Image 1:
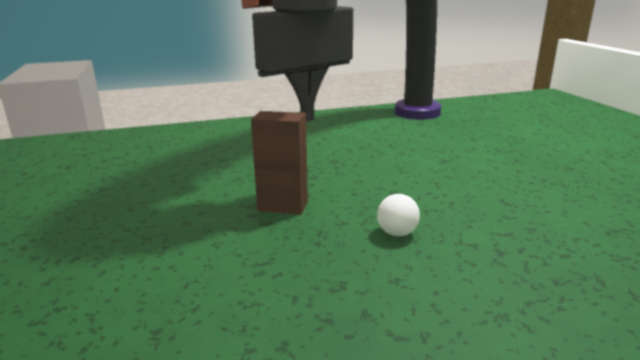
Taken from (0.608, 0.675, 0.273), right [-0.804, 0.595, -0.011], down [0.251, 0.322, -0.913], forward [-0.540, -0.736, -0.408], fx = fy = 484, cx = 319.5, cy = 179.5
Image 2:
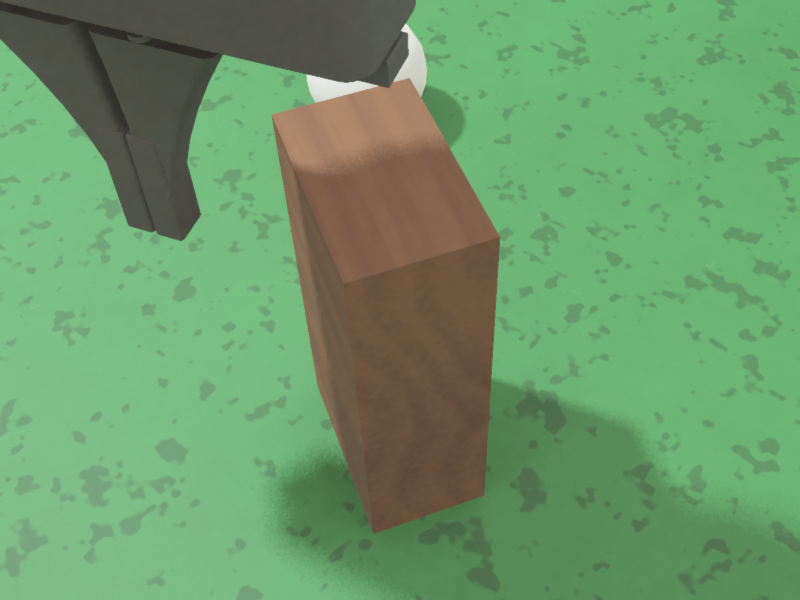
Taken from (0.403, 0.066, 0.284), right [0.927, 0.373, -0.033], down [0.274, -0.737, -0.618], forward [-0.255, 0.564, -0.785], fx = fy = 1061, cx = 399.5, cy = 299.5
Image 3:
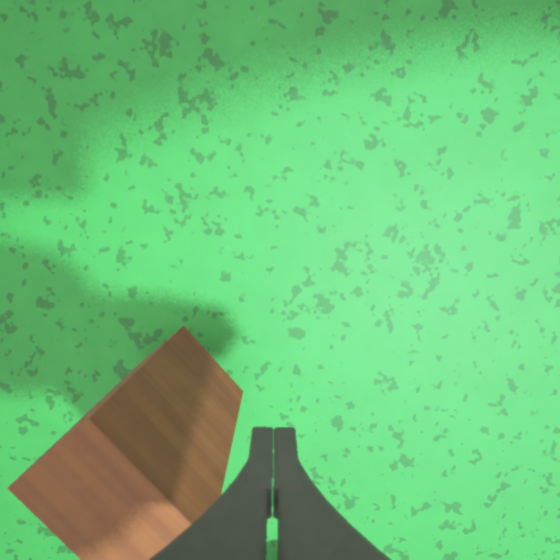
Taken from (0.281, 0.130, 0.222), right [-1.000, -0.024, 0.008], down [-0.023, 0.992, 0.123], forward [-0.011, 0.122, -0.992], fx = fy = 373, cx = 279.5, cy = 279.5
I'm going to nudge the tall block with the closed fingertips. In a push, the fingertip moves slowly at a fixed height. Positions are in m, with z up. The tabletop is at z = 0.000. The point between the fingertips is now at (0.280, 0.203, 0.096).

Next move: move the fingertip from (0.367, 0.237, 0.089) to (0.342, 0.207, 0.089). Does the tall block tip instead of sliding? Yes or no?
Yes
